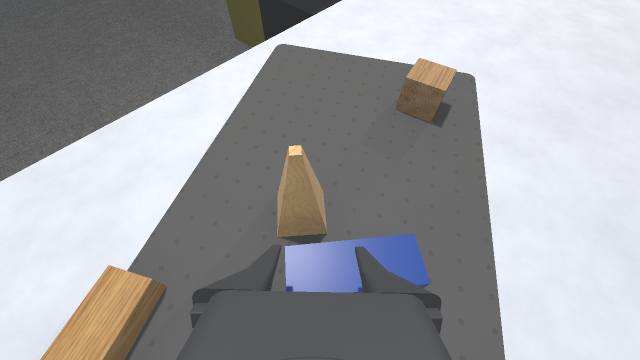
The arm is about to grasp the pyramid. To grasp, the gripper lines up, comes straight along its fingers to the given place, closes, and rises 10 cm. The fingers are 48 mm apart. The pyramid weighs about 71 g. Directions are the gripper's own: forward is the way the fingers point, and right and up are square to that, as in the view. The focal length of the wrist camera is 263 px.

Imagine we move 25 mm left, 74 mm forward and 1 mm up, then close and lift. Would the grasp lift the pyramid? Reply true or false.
false

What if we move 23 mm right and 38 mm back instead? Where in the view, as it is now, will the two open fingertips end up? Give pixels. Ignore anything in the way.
[315, 286] and [409, 288]

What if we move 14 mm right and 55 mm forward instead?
[307, 213] and [363, 214]
